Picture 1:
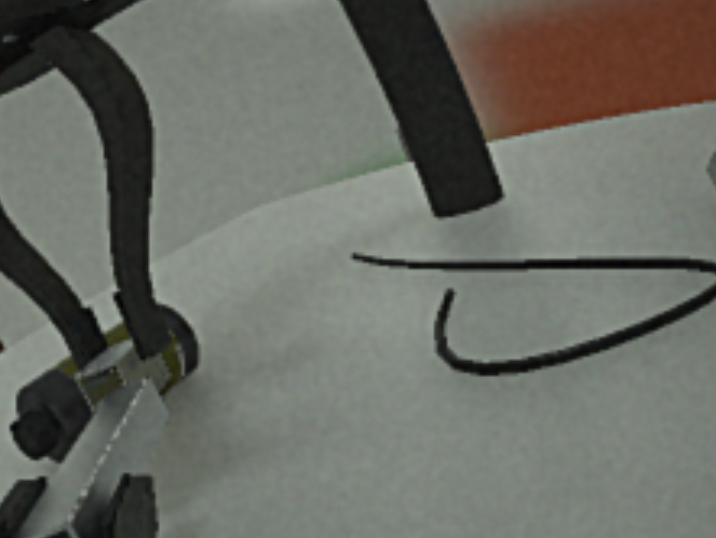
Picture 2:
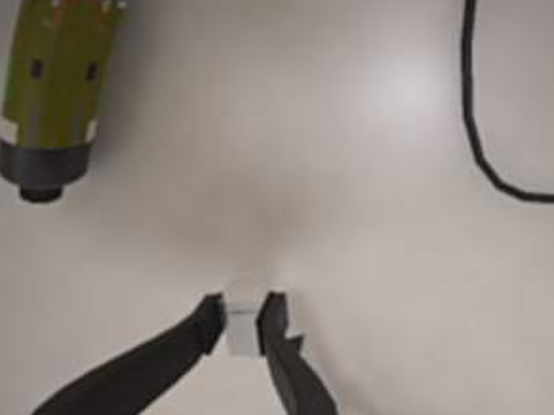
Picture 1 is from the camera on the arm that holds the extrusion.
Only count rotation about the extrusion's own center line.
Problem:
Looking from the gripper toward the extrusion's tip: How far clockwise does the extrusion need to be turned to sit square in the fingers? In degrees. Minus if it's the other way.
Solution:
21

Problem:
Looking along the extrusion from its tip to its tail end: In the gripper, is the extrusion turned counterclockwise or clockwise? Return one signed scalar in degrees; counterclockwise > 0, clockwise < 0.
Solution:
-21

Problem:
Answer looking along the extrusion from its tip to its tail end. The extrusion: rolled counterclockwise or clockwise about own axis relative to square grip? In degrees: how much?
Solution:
21° clockwise
